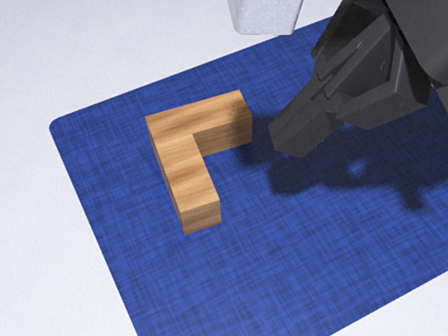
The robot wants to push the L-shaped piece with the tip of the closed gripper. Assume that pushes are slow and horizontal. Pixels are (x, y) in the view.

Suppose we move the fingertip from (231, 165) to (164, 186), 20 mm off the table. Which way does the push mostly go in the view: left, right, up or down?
left

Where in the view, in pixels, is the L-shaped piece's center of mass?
(195, 152)

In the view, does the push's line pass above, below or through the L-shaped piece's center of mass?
Below it

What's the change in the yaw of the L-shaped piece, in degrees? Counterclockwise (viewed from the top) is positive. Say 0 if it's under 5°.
-37
